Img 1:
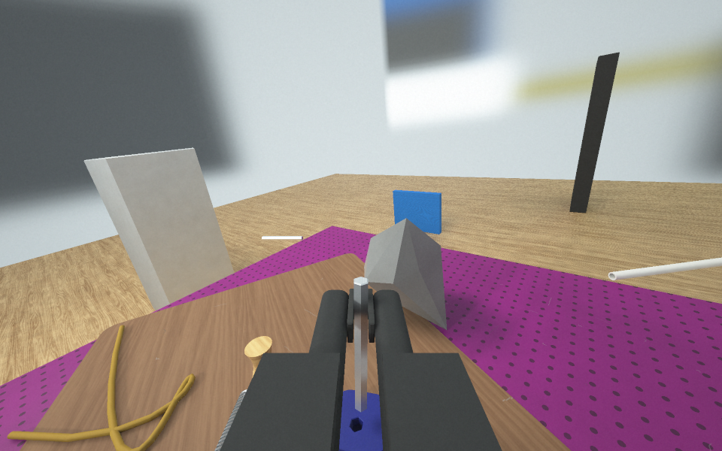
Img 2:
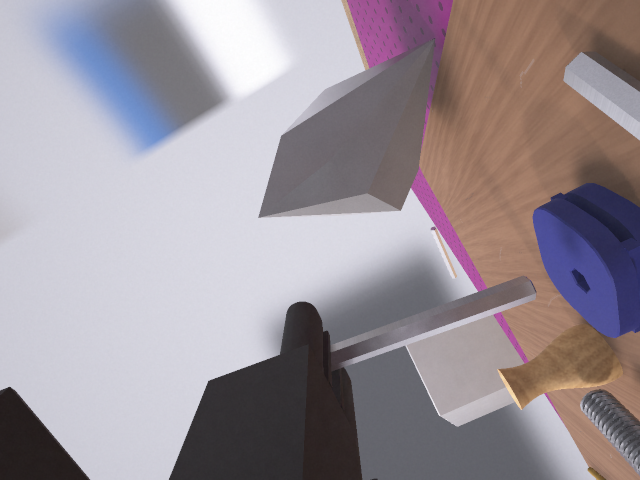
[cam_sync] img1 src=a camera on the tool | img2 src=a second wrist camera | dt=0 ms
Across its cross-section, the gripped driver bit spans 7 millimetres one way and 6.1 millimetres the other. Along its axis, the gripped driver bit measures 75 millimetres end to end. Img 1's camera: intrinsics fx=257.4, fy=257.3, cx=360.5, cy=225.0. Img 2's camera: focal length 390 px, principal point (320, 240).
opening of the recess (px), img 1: (356, 424)
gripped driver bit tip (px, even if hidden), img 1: (360, 406)
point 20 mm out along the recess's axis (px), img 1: (352, 397)
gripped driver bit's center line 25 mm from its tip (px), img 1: (360, 369)
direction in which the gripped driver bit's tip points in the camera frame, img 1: [0.00, 0.94, 0.33]
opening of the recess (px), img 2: (579, 280)
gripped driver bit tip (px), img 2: (530, 286)
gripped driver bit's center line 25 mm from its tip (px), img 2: (442, 318)
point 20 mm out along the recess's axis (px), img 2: (508, 313)
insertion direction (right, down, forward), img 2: [0.87, -0.47, -0.14]
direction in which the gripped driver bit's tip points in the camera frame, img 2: [0.92, -0.37, -0.13]
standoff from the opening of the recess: 12 mm
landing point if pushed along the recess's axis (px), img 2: (572, 267)
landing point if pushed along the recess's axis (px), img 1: (363, 420)
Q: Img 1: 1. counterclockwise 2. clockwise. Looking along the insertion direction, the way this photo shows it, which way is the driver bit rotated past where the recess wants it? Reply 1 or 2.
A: 1
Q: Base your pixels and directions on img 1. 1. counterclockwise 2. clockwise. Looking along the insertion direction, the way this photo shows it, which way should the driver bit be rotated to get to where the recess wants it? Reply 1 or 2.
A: 2
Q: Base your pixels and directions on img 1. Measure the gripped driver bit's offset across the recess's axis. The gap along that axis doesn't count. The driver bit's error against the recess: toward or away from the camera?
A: Away
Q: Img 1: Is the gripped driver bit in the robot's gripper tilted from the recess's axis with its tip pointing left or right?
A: left
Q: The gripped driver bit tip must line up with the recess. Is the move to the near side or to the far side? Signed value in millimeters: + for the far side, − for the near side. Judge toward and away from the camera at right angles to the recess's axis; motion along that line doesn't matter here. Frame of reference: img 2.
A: 1
